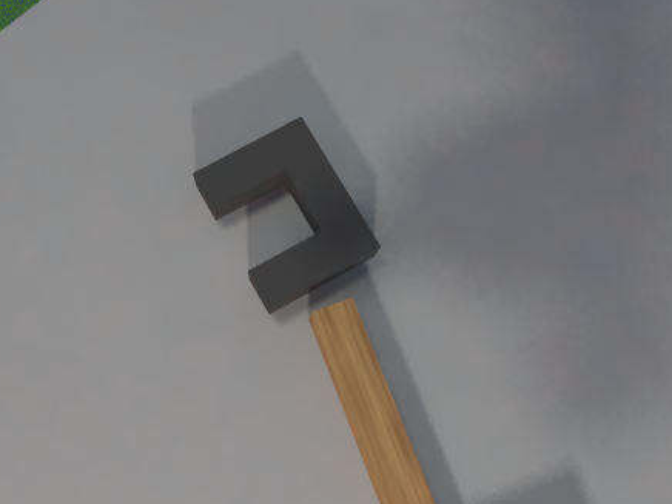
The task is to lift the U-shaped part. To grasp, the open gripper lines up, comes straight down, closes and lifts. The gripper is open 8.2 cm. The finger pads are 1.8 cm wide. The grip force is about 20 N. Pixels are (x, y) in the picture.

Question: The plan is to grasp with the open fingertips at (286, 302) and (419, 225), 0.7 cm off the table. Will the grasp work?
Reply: No
